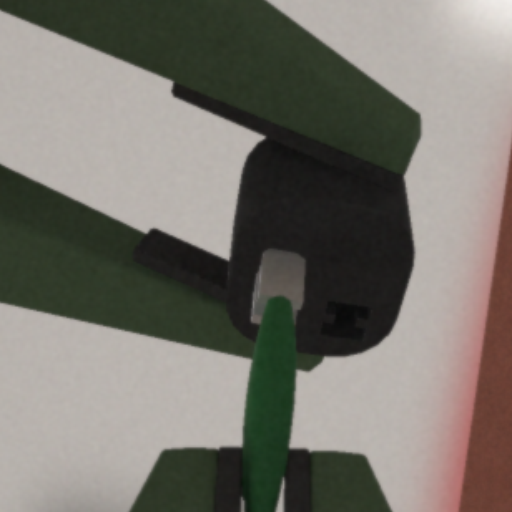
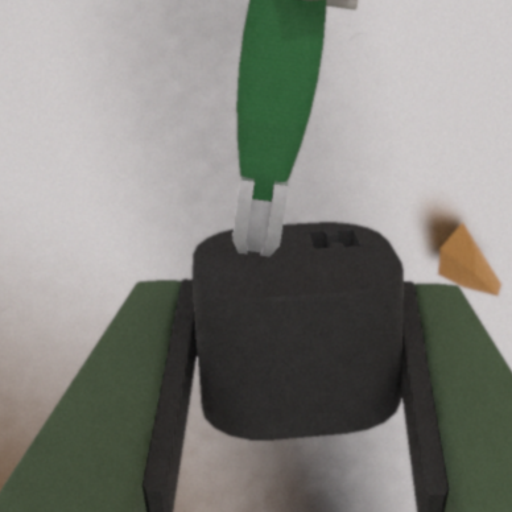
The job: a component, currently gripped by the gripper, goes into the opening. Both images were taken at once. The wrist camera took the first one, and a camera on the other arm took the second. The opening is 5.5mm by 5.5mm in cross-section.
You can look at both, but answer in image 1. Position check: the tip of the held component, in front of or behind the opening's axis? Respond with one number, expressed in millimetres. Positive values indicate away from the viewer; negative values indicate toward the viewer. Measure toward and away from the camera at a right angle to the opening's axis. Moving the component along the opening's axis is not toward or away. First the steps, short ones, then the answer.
Image 1: leading end at (280, 260), opening at (345, 321)
Image 2: leading end at (254, 249), opening at (334, 238)
Let g be the gap along the axis, d the offset away from image 1's camera, and s the offset to the right in image 1
s ≈ -7.7 mm
In image 1 it looks -7.3 mm out along the axis: 0.63 g + 0.78 d + 0.04 s = -7.3
In image 2 it looks -1.0 mm out along the axis: 0.93 g + 0.12 d + 0.34 s = -1.0
Solving: g = 3.2 mm, d = -11.6 mm
Final answer: -11.6
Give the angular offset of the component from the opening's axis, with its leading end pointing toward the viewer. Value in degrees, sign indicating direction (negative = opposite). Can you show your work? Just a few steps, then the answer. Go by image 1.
If it were straight, the component would be seen about 35° from end-on
It's seen about 45° from end-on
Its tail end leans 45 - 35 = 10° away from the viewer, so its leading end points toward the viewer
Final answer: +10
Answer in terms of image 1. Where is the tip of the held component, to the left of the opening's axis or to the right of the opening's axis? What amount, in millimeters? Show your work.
Leading end at (280, 260), opening at (345, 321)
Gap along the axis ≈ 3.2 mm
Pushed straight in, it lands at (281, 244)
Its miss has a component of 63.5 px to the left
Scale that way ≈ 8.28 px/mm
Offset = 63.5 / 8.28 = 7.7 mm
Final answer: left, 7.7 mm
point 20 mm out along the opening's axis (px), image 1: (350, 436)
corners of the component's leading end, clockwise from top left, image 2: (239, 241), (269, 245), (269, 256), (238, 253)
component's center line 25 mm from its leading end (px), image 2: (287, 8)
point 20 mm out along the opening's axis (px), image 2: (332, 71)
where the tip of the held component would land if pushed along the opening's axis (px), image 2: (255, 277)
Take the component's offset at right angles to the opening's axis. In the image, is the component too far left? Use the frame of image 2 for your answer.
Yes
